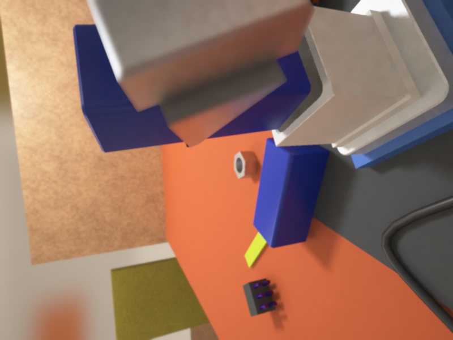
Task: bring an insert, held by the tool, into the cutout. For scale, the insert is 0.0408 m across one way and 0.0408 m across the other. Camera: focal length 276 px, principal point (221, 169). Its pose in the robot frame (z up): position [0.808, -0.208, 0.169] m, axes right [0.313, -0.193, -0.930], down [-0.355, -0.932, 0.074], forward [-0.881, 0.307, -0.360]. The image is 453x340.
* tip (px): (282, 79)
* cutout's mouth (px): (286, 82)
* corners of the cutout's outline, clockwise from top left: (297, 20), (323, 91), (277, 135), (260, 75)
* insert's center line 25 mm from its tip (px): (237, 83)
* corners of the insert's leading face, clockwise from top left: (286, 20), (312, 89), (278, 128), (260, 72)
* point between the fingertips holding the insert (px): (174, 98)
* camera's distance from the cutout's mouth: 15.8 cm
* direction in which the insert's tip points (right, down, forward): [0.95, -0.16, 0.27]
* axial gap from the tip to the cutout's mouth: 3.3 mm
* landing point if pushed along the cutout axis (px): (287, 79)

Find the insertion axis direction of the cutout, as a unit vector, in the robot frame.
[0.00, 0.00, -1.00]

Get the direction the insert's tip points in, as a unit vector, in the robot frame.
[0.12, 0.05, -0.99]

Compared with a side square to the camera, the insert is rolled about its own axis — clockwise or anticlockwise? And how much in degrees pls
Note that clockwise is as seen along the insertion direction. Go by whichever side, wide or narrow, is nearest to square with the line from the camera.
34 deg anticlockwise

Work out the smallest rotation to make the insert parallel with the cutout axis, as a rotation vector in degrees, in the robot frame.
[-3, 7, 0]

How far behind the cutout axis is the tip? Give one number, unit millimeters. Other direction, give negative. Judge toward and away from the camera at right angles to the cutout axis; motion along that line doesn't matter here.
-0.2

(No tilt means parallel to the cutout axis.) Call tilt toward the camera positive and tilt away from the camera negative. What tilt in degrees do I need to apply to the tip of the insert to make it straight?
-4°
